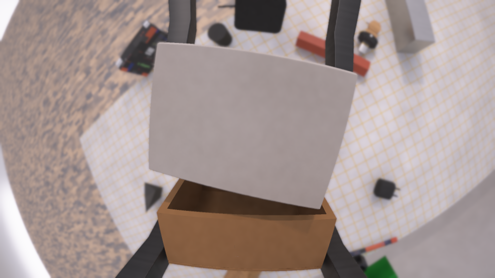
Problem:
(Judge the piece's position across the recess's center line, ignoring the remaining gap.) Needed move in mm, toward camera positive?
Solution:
-5.7 mm
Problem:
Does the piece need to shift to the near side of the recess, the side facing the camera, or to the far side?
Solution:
far
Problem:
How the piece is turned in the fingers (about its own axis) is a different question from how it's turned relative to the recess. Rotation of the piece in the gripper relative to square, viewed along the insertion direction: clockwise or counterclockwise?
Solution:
Clockwise
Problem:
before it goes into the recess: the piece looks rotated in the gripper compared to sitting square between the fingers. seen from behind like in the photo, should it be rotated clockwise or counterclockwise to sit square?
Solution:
counterclockwise
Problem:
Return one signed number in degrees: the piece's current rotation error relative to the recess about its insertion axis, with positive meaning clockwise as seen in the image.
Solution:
7.8
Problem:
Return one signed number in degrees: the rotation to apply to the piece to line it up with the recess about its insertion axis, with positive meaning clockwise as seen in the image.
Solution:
-7.8
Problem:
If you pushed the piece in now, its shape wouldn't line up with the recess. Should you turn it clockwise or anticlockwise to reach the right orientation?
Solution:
Turn it anticlockwise.
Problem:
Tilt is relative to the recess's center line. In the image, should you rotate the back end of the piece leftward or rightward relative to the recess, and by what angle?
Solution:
Leftward, 7.8°
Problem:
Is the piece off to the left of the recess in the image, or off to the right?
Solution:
It's off to the left.
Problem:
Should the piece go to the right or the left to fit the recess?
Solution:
It should go to the right.
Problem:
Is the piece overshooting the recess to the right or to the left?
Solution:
left
